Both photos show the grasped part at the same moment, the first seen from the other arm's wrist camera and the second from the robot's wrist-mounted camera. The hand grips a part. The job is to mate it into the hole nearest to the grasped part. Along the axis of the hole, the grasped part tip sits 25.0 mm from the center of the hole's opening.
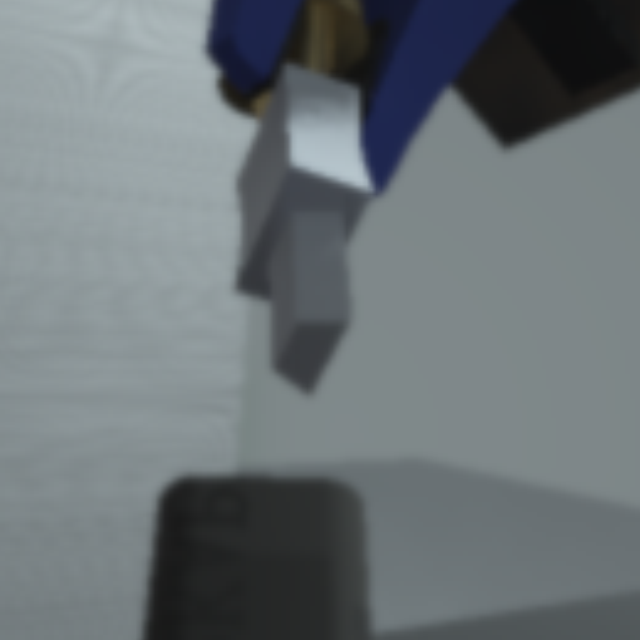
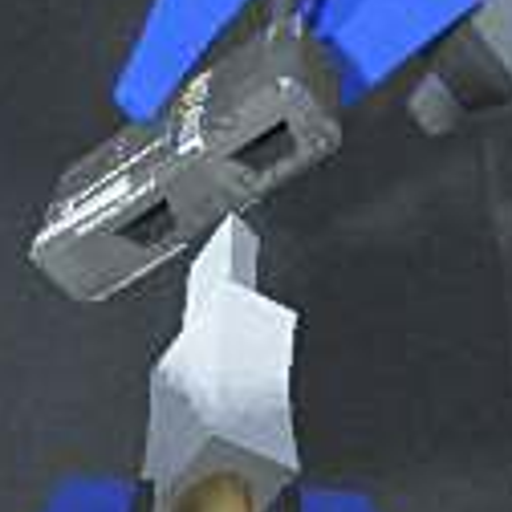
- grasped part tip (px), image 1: (307, 353)
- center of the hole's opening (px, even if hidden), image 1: (258, 550)
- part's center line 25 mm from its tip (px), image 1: (299, 197)
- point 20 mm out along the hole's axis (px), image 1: (263, 376)
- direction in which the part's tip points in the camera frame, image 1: [0.03, 0.69, -0.72]
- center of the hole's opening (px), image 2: (267, 150)
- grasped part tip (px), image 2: (228, 245)
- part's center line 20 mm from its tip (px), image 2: (219, 365)
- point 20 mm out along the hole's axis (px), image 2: (259, 235)
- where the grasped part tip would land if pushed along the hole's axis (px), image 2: (242, 136)
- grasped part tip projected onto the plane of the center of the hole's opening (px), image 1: (310, 564)
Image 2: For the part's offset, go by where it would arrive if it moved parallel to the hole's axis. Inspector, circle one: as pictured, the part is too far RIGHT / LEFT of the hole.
Left
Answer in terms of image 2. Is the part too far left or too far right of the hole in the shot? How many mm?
Left, 3.7 mm
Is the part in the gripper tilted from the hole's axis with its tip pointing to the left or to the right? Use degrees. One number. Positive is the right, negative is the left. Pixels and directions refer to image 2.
-2
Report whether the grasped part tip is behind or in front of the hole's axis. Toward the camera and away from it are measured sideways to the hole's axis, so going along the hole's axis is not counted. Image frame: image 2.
in front
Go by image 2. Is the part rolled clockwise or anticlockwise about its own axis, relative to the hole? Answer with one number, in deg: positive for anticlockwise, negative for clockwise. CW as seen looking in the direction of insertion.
+19
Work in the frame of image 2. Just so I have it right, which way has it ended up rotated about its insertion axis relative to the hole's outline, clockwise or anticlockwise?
Anticlockwise
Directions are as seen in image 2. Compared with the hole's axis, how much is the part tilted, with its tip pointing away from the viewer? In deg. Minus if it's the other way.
0
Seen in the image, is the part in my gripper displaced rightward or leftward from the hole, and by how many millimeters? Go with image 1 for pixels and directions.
Rightward, 3.8 mm
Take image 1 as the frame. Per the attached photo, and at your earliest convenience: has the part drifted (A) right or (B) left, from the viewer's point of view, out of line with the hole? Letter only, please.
A
